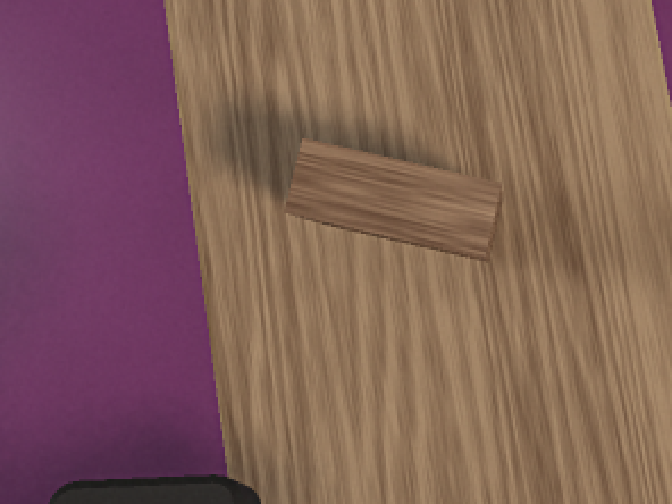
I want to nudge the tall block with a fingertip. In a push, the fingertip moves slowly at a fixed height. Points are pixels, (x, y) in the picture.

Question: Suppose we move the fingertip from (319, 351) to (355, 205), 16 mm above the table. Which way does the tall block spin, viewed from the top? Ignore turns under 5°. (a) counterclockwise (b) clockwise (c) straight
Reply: b
